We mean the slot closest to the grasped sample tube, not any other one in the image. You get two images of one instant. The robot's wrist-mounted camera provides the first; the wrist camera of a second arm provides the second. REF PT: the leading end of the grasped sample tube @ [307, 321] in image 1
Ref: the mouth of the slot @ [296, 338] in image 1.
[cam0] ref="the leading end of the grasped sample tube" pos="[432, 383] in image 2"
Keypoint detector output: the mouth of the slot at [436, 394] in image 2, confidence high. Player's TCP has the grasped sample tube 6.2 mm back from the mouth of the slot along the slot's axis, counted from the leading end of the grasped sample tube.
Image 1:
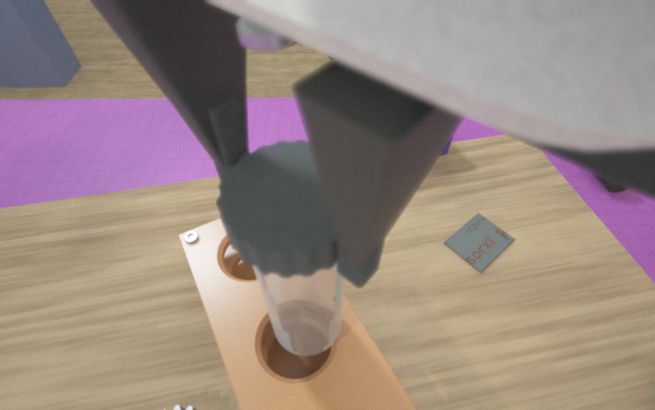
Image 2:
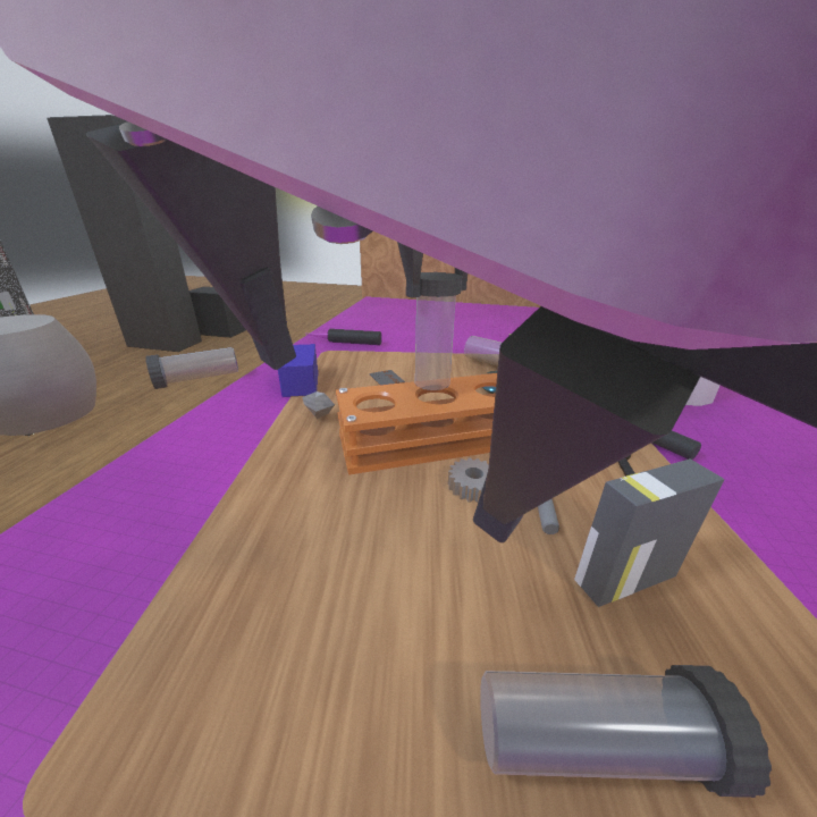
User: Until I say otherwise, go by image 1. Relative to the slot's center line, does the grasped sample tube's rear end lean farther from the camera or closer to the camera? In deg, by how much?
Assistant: 0 degrees

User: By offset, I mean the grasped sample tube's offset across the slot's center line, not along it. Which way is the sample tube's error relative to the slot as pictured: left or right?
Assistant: Right

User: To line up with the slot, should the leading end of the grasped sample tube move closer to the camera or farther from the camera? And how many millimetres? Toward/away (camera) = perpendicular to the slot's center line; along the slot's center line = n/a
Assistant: 3.7 mm closer

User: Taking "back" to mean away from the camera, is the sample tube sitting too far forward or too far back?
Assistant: too far back
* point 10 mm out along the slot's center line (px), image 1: [294, 329]
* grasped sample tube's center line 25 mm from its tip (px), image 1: [304, 294]
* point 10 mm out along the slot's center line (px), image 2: [437, 382]
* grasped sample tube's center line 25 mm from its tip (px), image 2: [433, 353]
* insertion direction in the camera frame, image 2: [-0.01, 0.88, 0.47]
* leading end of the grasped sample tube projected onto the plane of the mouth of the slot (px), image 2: [432, 391]
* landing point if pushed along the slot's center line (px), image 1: [308, 326]

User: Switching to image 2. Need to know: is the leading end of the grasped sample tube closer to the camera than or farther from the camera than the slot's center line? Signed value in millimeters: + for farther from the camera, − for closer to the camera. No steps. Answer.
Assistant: 5.5

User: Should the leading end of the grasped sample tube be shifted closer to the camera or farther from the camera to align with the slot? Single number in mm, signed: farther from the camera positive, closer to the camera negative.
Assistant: -5.5

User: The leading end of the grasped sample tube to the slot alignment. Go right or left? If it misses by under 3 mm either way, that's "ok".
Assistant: right

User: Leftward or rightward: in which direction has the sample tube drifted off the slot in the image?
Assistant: Leftward
